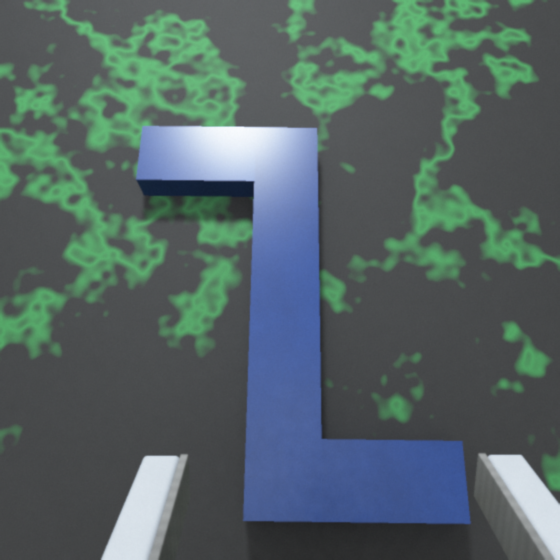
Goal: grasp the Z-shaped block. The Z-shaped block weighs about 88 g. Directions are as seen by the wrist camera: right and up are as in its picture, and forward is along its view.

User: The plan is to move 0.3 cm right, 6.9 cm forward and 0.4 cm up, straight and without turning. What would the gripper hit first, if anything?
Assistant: Nothing

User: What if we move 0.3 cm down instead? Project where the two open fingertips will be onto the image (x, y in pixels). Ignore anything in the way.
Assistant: [189, 489] and [475, 488]
